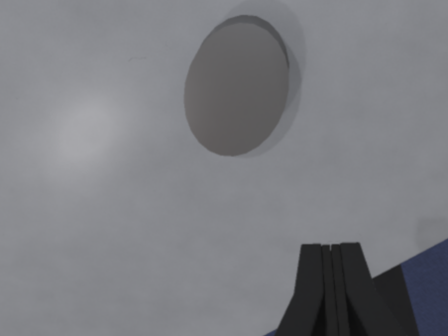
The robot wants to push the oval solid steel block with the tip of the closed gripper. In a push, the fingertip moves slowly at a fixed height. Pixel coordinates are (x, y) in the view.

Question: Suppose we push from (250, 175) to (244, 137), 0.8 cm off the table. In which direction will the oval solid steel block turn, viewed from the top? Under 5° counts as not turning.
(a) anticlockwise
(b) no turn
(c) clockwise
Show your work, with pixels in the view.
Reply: In the view, it goes mostly up.
The center of mass is at (237, 89).
The push's line passes through the center of mass.
Pushing up, through the center of mass, slides it with almost no turn.
Answer: b
